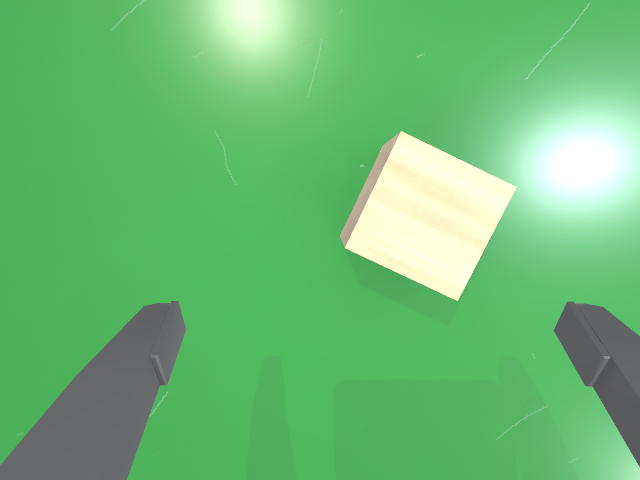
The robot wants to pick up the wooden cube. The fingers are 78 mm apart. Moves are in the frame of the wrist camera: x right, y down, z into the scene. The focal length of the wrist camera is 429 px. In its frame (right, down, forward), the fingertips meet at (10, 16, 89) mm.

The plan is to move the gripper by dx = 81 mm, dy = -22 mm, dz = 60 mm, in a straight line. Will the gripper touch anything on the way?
Yes.

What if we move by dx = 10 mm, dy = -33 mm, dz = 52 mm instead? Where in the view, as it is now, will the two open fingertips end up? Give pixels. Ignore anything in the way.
(263, 188) and (501, 188)

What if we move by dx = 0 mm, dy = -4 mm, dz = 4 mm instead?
(188, 292) and (548, 292)

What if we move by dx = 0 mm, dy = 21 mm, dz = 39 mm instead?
(225, 361) and (486, 361)

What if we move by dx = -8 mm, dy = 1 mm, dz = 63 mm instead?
(216, 285) and (437, 285)

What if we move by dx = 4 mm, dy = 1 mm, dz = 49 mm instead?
(244, 290) and (487, 290)

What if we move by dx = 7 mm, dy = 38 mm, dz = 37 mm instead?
(247, 423) and (513, 424)
